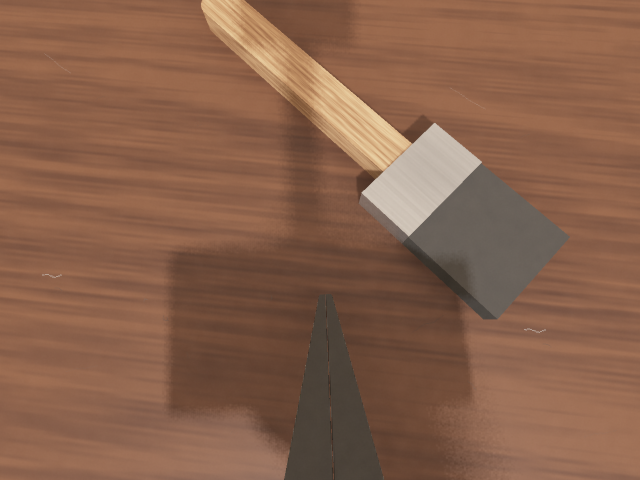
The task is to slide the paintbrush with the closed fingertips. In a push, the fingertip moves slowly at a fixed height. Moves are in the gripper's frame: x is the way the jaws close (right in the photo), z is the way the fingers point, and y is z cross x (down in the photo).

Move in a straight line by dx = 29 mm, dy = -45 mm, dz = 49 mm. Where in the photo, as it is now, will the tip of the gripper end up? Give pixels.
[382, 145]

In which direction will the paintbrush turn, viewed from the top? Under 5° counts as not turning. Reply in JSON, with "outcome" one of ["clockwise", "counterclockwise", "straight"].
{"outcome": "straight"}

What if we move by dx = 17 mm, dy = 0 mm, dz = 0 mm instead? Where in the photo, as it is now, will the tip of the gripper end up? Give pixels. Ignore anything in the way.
[366, 297]
